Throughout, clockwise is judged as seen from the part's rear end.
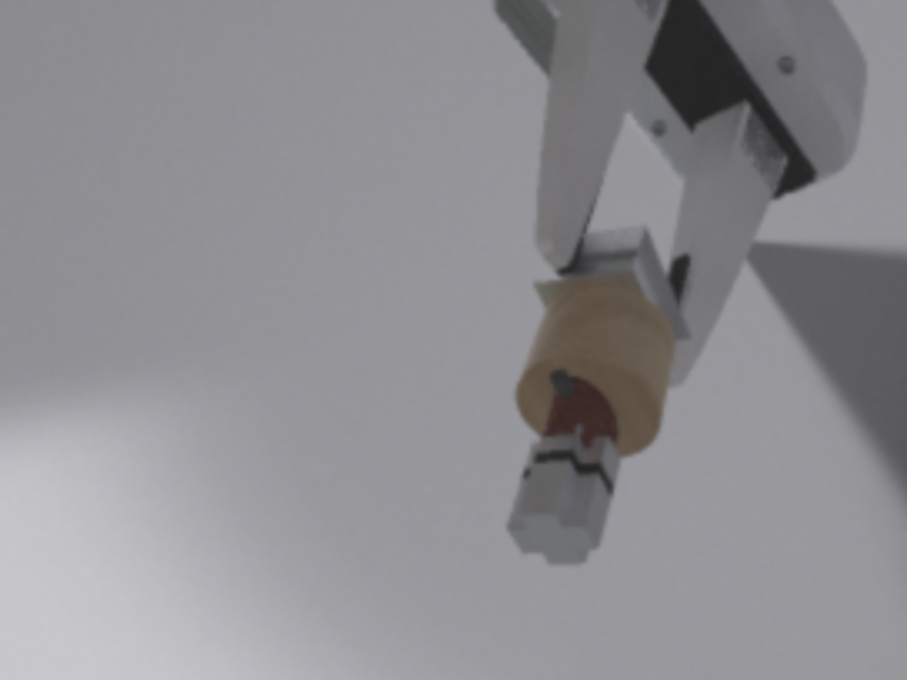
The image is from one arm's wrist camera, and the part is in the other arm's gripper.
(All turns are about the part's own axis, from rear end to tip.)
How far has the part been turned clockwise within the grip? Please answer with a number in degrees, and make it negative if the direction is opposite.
-17.6
